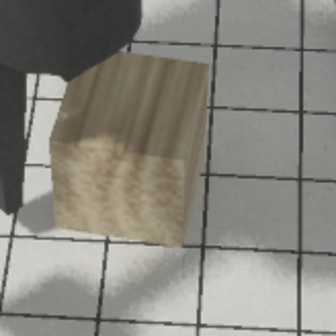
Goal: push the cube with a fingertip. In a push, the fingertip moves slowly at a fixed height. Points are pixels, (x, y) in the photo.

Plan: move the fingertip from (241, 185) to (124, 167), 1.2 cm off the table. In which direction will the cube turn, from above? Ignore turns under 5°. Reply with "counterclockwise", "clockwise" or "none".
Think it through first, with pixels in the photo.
In the photo, it goes mostly left.
The center of mass is at (131, 146). Projected to the push's height, it's at (131, 169).
The push's line passes through the center of mass.
Pushing left, through the center of mass, slides it with almost no turn.
Answer: none
